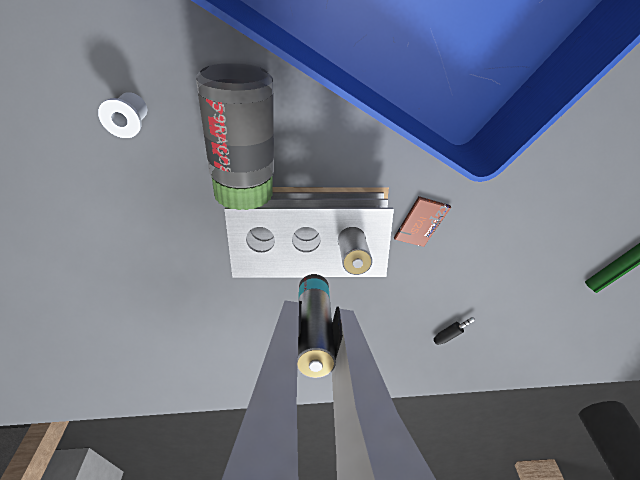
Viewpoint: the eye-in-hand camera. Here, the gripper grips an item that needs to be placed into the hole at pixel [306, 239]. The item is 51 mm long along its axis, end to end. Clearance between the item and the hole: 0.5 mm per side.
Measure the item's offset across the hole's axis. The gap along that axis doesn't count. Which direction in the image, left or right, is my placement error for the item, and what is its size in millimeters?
Right, 3.7 mm

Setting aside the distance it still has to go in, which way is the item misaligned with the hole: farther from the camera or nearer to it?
Farther
